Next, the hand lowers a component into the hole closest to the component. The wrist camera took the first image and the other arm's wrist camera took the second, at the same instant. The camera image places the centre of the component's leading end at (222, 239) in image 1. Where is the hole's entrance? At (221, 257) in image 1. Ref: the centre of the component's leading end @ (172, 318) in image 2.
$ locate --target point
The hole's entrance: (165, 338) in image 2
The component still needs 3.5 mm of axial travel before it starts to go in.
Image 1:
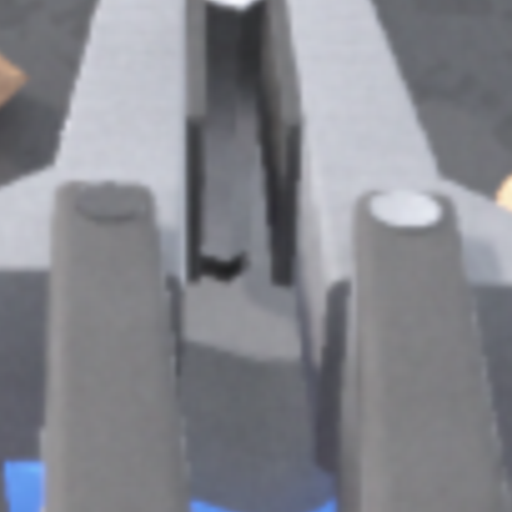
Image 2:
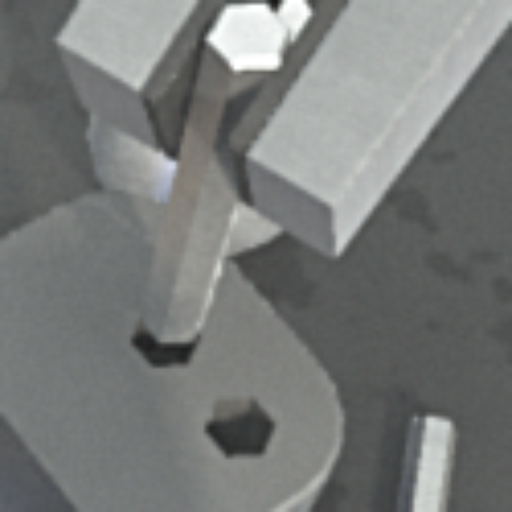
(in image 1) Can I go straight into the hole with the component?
Yes. It's lined up and straight, so slide it straight in.
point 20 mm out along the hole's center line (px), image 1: (226, 141)
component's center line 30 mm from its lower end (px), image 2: (227, 117)
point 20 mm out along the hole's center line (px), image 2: (199, 218)
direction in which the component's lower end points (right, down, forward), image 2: [-0.04, 0.40, 0.91]
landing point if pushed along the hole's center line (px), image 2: (166, 337)
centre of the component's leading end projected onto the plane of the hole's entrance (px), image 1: (221, 258)
